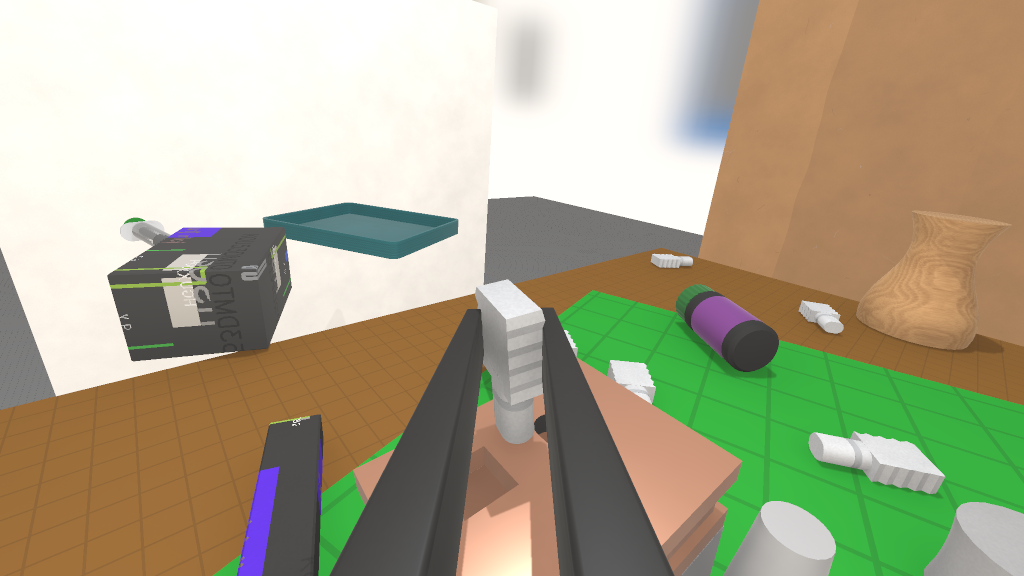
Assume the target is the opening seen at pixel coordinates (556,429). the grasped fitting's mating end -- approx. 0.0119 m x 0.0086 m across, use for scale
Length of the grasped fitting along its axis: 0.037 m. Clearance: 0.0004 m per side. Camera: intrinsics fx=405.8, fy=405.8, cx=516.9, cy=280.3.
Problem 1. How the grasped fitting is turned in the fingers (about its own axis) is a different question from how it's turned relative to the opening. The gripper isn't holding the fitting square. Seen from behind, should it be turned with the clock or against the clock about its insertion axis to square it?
It should be turned with the clock.
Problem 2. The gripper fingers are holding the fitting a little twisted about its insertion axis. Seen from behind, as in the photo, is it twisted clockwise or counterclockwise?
Counterclockwise
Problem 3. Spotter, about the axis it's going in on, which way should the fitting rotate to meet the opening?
Counterclockwise
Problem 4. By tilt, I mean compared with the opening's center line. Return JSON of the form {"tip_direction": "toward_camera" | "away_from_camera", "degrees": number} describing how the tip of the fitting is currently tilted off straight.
{"tip_direction": "away_from_camera", "degrees": 1.9}
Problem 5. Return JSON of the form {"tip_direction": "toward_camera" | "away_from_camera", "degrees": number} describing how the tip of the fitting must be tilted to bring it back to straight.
{"tip_direction": "toward_camera", "degrees": 1.9}
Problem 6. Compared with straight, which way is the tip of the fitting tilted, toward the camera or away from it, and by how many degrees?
Away from the camera, 1.9°
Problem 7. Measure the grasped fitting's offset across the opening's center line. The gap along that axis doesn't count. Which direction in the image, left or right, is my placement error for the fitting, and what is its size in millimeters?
Left, 10.6 mm
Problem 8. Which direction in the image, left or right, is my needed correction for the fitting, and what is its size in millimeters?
Right, 10.6 mm
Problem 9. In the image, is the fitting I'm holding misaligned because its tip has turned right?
Yes
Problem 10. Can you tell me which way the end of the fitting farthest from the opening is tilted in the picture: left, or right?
Left
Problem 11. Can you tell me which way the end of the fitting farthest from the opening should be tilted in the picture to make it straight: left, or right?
Right
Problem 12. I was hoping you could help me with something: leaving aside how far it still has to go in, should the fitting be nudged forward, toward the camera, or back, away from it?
back
